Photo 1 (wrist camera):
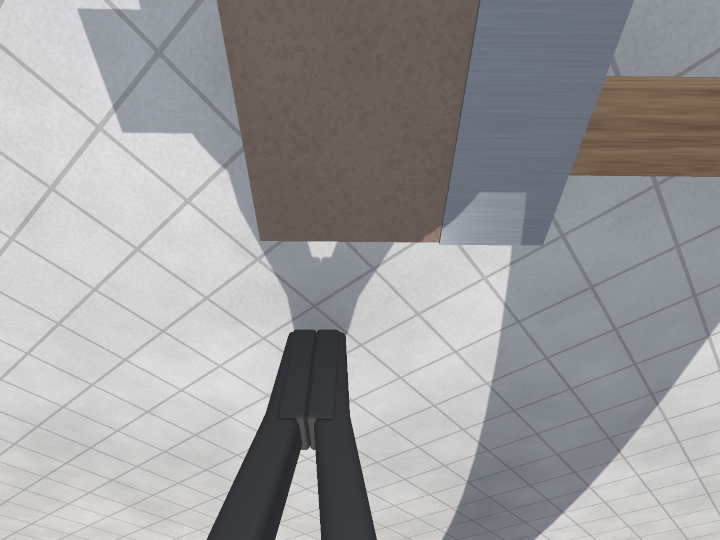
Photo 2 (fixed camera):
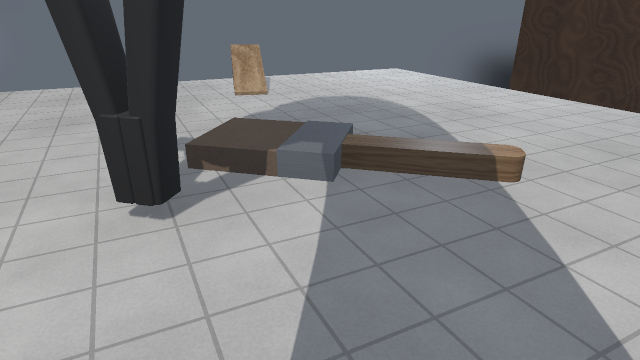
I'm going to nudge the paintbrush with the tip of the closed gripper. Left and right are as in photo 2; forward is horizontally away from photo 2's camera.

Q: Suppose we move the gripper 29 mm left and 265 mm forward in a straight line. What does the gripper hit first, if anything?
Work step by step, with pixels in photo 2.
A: Path of the gripper's tip: (149, 194) to (226, 81)
Height above the table: 7 mm to 7 mm
After 39 mm, a finger hits the paintbrush at (186, 152).
Answer: The paintbrush
